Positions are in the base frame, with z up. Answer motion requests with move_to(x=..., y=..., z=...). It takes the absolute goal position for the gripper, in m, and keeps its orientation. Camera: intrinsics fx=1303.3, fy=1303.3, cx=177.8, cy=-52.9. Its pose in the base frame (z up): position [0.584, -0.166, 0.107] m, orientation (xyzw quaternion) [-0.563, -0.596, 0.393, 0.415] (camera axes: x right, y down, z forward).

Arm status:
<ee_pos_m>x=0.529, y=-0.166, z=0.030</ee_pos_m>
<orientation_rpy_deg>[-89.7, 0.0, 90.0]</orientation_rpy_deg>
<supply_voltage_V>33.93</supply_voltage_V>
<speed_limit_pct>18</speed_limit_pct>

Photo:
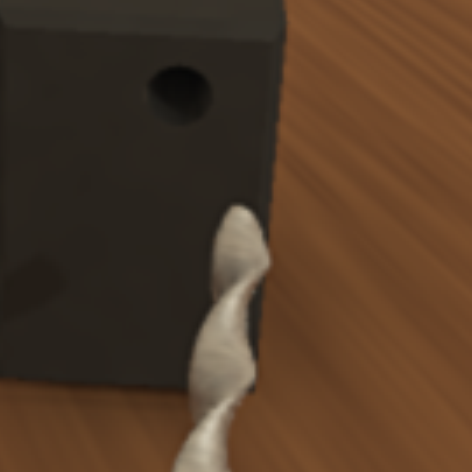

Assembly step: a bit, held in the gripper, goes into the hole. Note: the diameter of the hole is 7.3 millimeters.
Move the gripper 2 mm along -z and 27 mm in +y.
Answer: move_to(x=0.529, y=-0.139, z=0.028)

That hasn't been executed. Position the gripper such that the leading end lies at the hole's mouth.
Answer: move_to(x=0.511, y=-0.173, z=0.035)
